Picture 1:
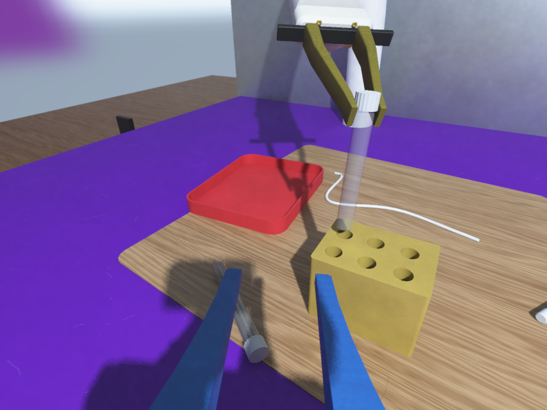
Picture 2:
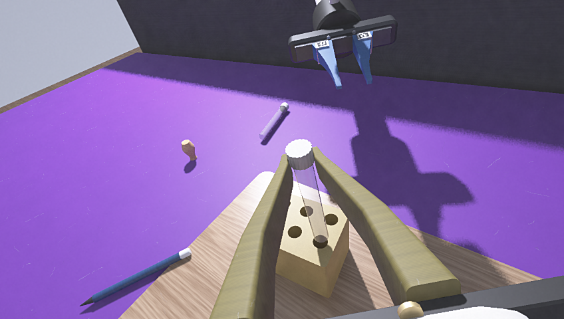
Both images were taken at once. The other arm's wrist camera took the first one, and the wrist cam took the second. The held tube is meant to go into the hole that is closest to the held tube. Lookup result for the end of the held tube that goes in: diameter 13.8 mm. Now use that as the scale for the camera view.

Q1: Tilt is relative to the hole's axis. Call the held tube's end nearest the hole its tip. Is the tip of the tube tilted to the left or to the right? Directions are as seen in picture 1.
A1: The tip is tilted to the left.

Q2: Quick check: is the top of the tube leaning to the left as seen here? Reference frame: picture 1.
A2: No.

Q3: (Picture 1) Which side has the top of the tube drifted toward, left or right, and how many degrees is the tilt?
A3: Right, 3°

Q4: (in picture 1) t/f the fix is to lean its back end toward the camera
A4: true

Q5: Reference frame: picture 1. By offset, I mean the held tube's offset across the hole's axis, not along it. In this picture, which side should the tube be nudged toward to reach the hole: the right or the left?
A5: It should be nudged toward the right.

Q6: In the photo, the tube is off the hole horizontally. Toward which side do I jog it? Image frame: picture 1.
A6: The right side

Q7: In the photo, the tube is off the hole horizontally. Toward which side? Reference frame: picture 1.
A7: The left side
